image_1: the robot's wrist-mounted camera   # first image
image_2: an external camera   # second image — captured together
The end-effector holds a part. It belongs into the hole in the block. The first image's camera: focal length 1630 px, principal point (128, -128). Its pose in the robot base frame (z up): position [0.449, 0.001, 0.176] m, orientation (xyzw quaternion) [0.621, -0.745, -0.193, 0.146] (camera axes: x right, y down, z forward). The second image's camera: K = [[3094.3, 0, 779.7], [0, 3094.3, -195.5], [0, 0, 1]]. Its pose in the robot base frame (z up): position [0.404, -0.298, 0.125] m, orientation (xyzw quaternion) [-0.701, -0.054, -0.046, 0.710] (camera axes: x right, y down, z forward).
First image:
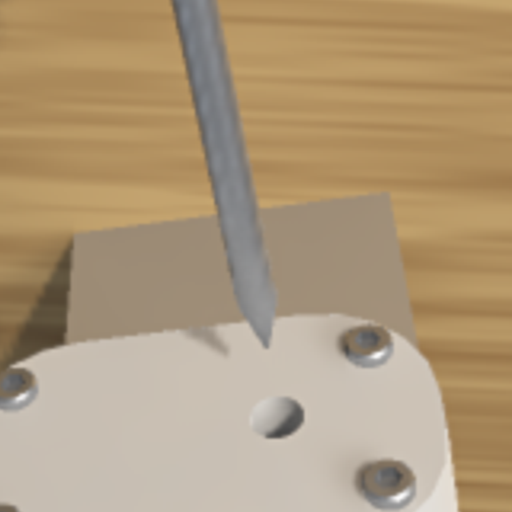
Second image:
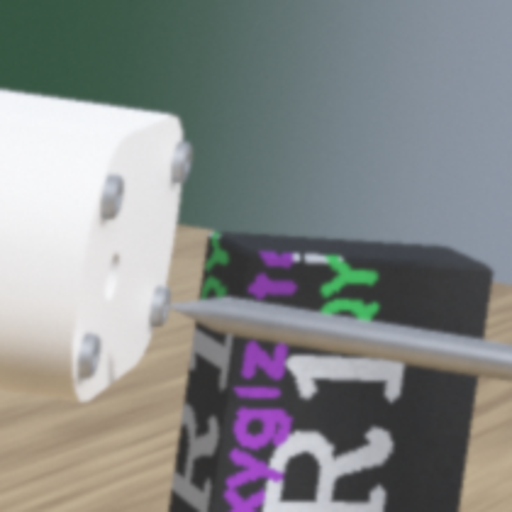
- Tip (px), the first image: (266, 346)
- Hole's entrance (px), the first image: (277, 417)
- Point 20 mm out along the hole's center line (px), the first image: (242, 241)
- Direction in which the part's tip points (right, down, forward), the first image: [0.19, 0.88, 0.44]
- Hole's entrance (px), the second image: (112, 275)
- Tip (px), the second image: (171, 306)
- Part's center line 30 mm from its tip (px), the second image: (468, 356)
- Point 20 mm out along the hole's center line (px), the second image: (310, 304)
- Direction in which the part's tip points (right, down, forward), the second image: [-0.99, -0.16, 0.00]
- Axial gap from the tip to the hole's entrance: 6.3 mm
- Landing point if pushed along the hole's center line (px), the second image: (109, 297)
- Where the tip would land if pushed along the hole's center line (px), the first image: (277, 398)
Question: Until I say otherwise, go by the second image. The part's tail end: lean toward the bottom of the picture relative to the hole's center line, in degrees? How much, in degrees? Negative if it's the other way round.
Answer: 1
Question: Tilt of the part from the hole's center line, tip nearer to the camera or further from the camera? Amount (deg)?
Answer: Nearer, 1 deg
